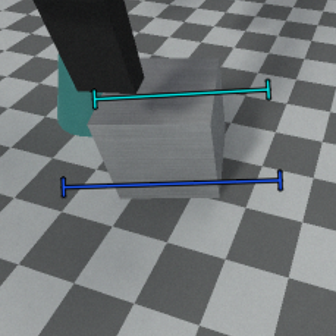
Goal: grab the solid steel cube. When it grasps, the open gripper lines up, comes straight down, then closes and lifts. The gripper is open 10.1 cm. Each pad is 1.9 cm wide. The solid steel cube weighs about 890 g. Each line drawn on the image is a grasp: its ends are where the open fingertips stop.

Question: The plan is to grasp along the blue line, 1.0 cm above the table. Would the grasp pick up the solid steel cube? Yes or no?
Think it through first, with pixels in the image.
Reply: Open fingertips: (63, 187) and (280, 180)
Way in: clear.
The fingers overlap it by 3.8 cm from their tips.
Width at the pads: 4.8 cm
Once gripped, the pads press on it head-on.
Weight: about 890 g
Center of mass: (169, 128), 2.2 cm horizontally from the middle of where it's gripped
The pads can hold that.
Answer: Yes
